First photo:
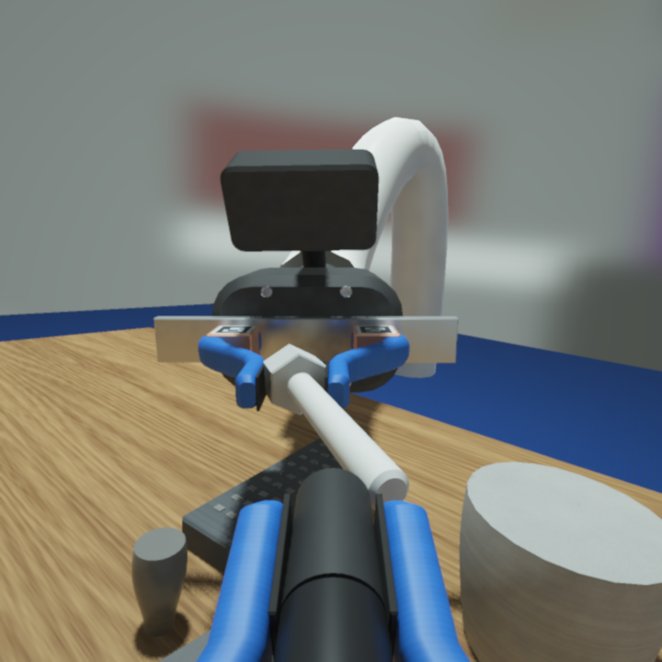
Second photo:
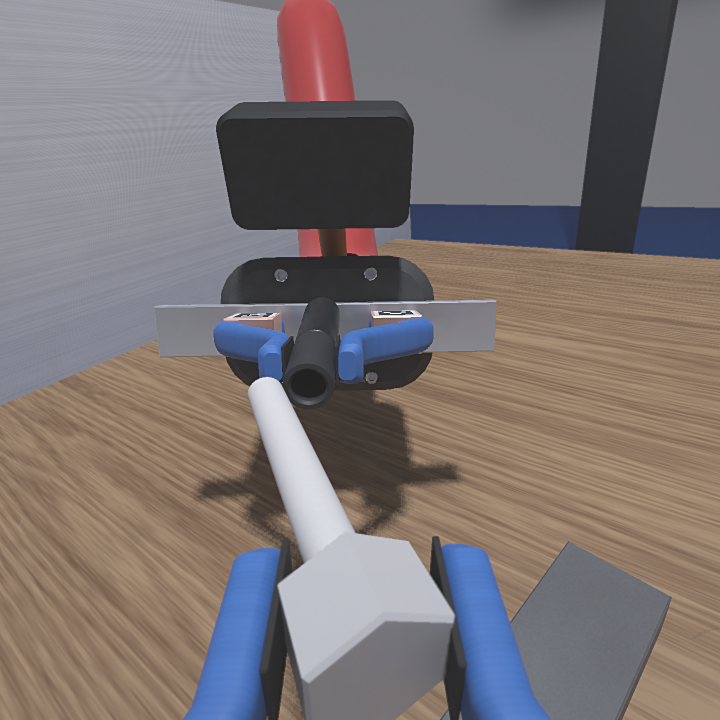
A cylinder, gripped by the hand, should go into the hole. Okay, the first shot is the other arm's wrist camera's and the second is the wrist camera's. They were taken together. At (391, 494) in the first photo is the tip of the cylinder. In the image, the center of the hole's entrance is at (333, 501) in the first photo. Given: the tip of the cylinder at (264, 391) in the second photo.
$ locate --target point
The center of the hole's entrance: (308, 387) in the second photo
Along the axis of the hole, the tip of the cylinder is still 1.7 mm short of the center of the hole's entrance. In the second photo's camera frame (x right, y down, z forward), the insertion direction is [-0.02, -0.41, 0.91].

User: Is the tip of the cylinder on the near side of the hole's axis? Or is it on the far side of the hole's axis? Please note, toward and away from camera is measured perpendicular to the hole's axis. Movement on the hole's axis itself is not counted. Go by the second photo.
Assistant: far side
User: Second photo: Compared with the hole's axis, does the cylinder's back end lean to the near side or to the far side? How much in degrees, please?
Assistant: 7 degrees to the near side
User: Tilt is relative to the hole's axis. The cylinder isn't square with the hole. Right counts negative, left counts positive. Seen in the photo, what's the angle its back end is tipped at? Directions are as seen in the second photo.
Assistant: -20°
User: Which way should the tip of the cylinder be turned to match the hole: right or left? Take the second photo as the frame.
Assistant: Right
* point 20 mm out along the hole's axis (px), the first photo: (333, 440)
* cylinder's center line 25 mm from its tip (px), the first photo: (336, 429)
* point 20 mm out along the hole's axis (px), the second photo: (298, 436)
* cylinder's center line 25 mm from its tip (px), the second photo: (290, 453)
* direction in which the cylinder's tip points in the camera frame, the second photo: [-0.37, -0.38, 0.85]
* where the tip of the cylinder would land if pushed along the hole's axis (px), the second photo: (266, 387)
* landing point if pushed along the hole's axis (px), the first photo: (392, 500)
